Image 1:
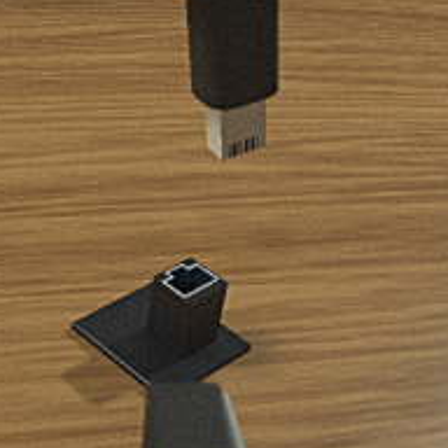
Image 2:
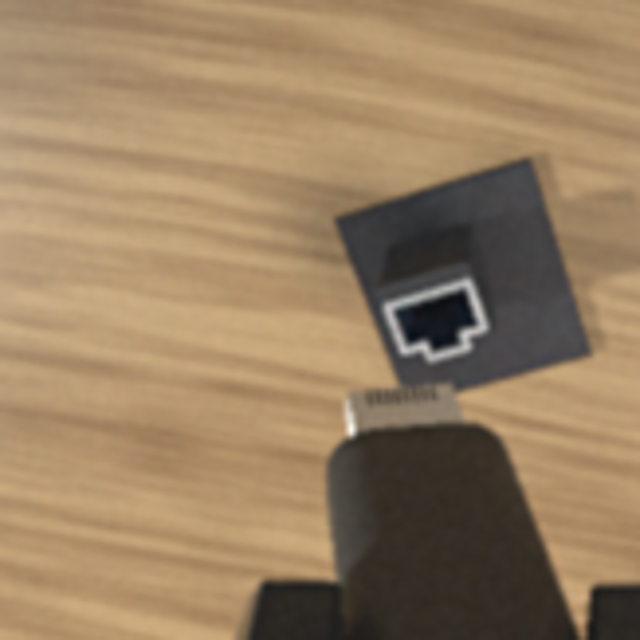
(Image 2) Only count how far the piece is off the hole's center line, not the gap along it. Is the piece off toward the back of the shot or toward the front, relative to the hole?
Toward the front

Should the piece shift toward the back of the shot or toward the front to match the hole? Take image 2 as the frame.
Toward the back

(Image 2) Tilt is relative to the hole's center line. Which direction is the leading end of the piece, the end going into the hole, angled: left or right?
left

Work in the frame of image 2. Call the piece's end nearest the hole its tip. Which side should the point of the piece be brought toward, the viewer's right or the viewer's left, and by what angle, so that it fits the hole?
The viewer's right, 11°

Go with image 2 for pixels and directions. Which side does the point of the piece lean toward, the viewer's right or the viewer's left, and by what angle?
The viewer's left, 11°

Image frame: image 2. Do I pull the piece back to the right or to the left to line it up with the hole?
right

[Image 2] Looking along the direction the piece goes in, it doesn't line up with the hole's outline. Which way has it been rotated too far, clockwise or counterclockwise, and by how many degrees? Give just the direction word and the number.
clockwise 18
